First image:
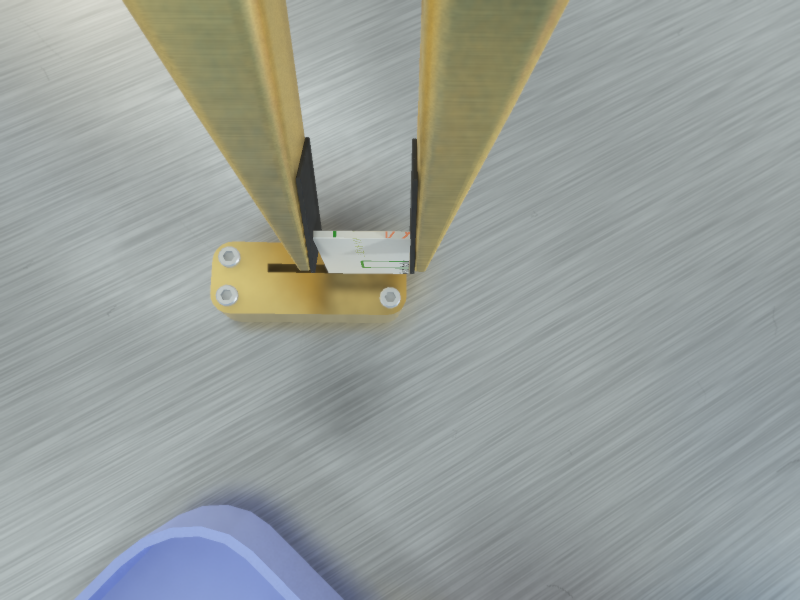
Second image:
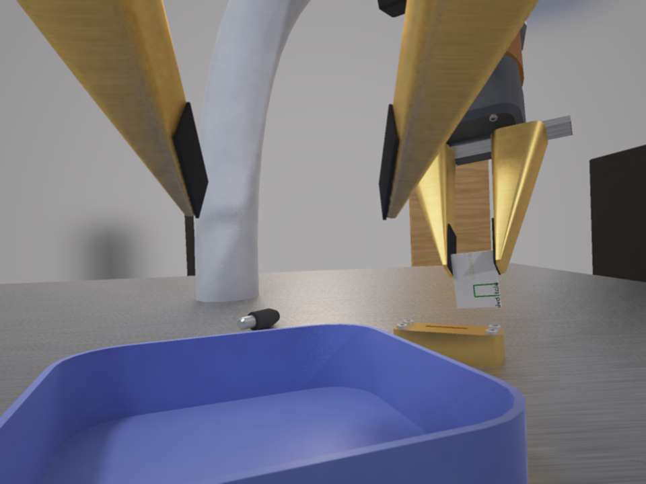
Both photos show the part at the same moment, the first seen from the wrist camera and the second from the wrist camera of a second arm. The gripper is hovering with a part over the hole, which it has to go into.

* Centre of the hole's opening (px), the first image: [306, 268]
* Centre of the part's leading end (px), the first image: [368, 270]
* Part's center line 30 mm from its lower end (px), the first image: [362, 237]
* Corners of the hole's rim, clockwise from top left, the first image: [267, 263], [344, 264], [344, 273], [267, 272]
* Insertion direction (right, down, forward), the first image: [-0.09, 0.20, 0.98]
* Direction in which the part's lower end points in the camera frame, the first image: [0.00, 0.22, 0.98]
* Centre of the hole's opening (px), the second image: [446, 327]
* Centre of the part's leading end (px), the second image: [478, 307]
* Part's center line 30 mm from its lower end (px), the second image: [472, 255]
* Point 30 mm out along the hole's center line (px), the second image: [444, 277]
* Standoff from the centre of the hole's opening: 13 mm
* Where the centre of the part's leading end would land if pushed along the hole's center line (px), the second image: [479, 330]
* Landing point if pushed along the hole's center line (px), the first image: [367, 280]
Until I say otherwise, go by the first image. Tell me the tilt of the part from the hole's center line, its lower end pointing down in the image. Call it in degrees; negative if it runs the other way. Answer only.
1
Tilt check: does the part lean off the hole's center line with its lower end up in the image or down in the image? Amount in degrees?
Down, 1 deg
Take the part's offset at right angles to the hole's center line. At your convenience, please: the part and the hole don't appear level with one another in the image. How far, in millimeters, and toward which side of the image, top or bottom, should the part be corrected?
Toward the top, 3 mm
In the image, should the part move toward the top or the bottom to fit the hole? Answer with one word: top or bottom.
top
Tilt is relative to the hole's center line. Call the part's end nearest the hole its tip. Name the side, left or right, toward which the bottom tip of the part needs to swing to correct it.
left
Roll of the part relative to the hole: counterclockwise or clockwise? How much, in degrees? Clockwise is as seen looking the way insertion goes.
Clockwise, 1 deg
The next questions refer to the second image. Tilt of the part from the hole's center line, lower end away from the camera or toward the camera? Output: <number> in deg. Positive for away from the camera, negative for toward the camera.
-2
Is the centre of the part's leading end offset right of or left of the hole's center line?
Right
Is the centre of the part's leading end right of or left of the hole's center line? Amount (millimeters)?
Right, 19 mm
